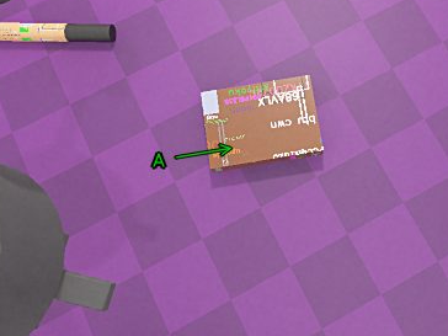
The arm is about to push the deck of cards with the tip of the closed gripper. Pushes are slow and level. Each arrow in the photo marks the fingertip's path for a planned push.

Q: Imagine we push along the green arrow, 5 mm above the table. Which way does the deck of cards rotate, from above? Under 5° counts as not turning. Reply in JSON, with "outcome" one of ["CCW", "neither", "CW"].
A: {"outcome": "CCW"}
